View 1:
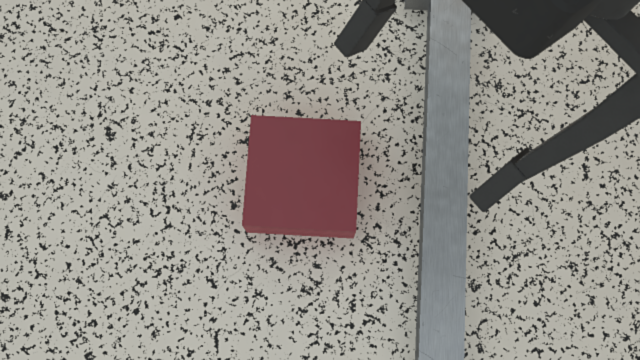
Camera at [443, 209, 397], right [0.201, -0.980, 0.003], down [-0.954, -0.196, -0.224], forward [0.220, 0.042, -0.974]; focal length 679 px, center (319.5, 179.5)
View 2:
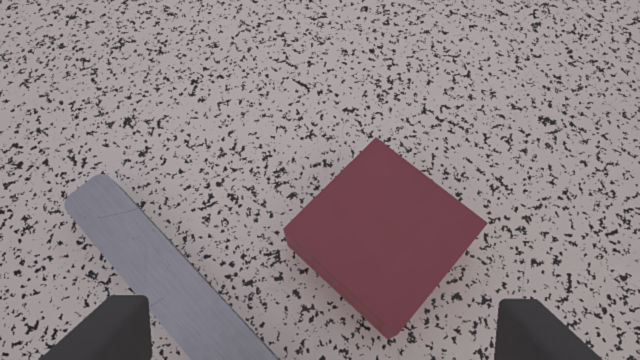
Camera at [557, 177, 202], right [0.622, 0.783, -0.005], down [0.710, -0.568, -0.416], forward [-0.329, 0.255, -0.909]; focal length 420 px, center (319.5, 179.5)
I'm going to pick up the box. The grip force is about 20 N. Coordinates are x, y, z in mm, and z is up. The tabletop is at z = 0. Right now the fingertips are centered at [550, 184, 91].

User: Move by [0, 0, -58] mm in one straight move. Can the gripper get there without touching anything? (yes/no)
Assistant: yes
